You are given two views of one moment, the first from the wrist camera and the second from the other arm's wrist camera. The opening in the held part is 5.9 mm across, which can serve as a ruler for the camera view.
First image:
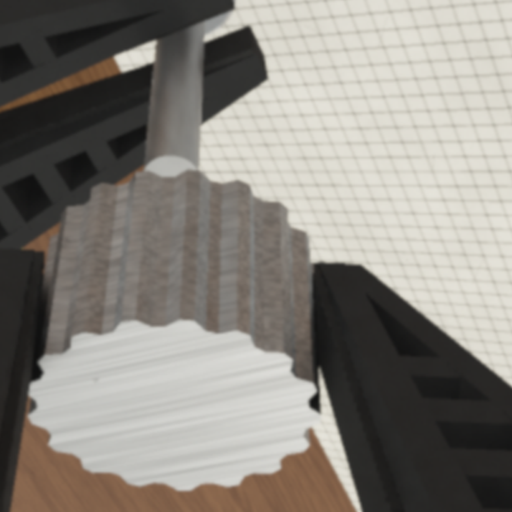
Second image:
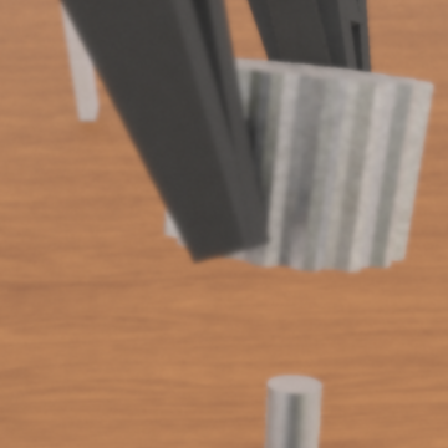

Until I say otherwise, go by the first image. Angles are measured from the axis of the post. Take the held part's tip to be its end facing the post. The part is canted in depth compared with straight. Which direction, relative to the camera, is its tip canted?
Toward the camera
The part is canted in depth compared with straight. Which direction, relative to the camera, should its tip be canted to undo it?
Away from the camera
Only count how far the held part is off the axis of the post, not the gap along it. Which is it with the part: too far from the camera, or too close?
Too close to the camera, 2 mm.
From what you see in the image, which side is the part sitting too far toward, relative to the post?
The right
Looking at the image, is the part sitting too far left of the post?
No
